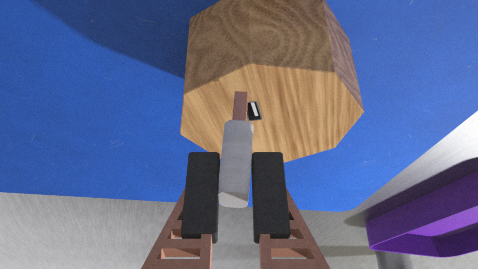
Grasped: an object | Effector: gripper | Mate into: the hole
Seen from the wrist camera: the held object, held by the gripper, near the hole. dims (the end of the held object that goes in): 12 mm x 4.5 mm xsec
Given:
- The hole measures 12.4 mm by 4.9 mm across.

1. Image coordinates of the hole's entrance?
[252, 111]
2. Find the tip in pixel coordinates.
[241, 101]
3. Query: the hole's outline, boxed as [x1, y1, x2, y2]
[243, 101, 261, 120]
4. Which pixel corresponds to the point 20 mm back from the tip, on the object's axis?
[237, 151]
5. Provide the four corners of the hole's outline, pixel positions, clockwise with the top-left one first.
[243, 103], [255, 101], [261, 119], [249, 120]
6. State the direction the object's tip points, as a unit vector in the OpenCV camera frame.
[0.07, -0.87, 0.49]
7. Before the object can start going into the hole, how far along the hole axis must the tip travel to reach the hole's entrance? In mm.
6.9 mm
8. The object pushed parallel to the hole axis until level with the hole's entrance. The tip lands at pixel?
[241, 85]
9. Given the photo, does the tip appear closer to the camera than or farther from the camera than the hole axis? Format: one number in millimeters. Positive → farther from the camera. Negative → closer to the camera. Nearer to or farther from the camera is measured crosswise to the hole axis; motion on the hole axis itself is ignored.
-16.7
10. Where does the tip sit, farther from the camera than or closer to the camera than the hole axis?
closer
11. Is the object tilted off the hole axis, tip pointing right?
yes
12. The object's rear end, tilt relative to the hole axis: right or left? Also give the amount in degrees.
4° left
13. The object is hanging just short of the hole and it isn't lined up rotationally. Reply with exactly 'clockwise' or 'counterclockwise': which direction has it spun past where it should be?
clockwise
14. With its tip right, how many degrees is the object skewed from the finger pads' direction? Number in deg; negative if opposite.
4
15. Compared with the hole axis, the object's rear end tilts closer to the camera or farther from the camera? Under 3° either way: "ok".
ok
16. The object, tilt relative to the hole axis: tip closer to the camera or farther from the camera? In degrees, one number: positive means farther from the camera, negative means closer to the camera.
-1
